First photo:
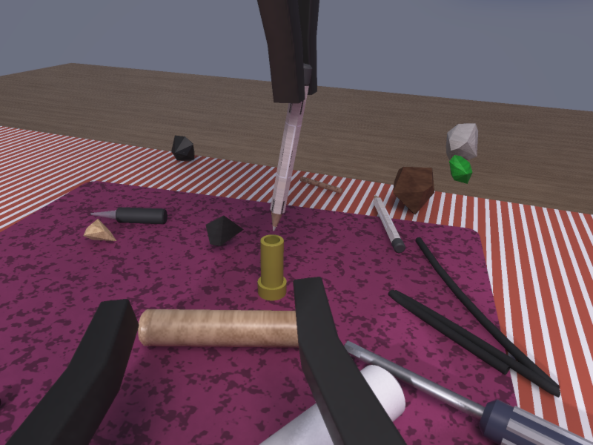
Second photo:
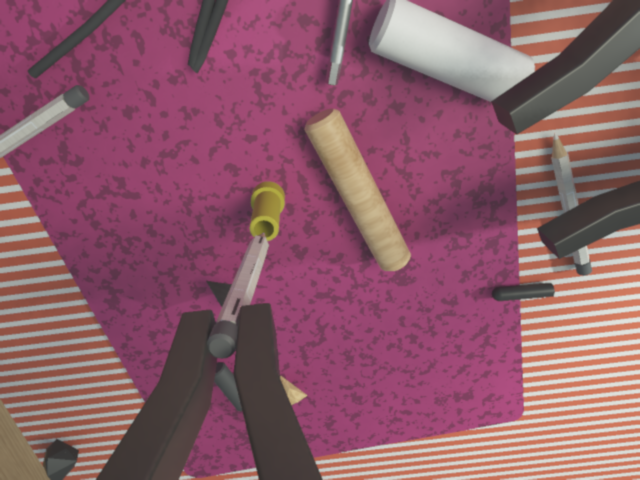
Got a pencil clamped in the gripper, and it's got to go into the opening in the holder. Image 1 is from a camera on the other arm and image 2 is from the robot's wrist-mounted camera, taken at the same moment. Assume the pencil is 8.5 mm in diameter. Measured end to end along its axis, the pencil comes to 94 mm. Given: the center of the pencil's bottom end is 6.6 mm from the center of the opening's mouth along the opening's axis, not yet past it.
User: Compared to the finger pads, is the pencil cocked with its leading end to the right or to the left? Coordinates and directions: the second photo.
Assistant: right

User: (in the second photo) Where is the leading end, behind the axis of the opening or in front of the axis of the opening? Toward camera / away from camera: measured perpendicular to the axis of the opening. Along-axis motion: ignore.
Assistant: in front

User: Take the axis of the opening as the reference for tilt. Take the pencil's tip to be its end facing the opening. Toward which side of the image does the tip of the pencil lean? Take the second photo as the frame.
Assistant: Right

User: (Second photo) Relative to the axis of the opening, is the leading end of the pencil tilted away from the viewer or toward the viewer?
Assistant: away

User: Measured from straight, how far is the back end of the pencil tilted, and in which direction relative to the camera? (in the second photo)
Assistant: 8°, toward the camera
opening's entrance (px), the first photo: (272, 239)
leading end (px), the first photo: (273, 230)
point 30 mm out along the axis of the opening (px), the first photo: (272, 193)
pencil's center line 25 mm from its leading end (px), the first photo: (280, 191)
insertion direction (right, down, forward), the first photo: [-0.02, 0.89, 0.46]
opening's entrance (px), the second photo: (264, 229)
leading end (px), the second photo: (263, 233)
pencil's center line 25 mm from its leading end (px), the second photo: (255, 254)
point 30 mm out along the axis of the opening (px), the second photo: (259, 262)
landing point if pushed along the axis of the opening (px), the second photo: (264, 227)
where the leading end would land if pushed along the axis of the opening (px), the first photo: (273, 240)

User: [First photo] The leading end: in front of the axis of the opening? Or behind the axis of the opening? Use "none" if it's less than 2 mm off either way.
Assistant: none
